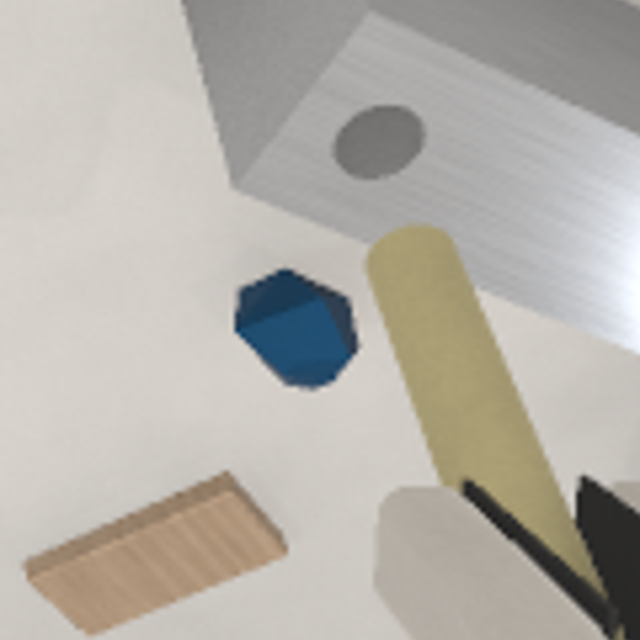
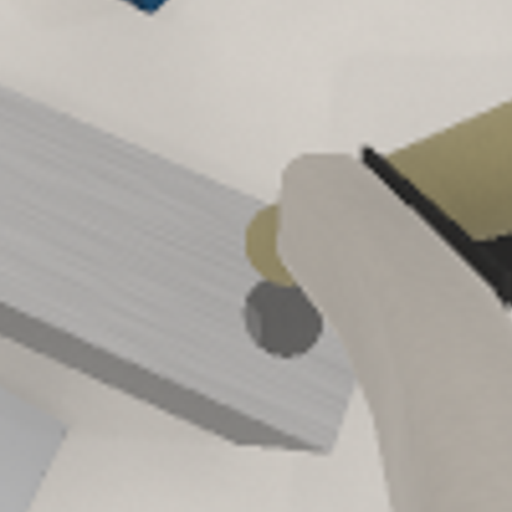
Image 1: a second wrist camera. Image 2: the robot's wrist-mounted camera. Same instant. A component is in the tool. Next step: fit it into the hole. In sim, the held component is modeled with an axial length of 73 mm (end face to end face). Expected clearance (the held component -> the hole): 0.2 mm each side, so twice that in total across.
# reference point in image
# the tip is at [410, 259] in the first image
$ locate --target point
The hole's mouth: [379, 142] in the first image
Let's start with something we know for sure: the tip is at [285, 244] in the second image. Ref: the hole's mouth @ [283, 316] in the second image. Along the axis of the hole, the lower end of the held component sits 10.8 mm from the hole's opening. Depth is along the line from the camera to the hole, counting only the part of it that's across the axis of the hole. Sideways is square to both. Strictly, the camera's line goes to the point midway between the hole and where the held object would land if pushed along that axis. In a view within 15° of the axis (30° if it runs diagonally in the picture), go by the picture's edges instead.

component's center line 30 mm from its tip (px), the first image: [490, 464]
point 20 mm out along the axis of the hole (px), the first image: [426, 259]
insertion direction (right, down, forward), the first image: [-0.03, -0.68, 0.73]
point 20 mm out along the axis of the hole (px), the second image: [338, 305]
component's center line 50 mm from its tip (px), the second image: [468, 182]
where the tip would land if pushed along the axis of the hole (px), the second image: [259, 253]
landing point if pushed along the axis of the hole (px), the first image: [386, 198]

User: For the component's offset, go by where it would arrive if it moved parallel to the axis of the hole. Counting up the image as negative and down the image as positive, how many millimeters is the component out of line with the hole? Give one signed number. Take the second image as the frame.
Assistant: -8 mm

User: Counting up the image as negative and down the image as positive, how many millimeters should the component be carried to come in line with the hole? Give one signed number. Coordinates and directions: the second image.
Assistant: +8 mm

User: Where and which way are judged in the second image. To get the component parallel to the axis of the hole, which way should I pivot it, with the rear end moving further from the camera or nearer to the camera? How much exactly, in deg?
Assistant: 0°
